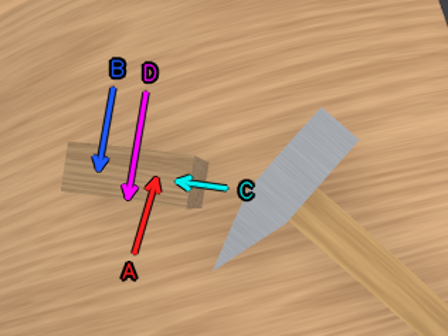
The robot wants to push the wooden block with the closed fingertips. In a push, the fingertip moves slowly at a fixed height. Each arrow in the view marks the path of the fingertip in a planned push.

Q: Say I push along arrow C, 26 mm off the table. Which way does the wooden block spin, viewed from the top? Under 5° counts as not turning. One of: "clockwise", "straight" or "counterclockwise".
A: straight

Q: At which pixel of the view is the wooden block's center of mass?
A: (136, 175)

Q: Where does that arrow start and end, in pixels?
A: From (225, 188) to (178, 181)
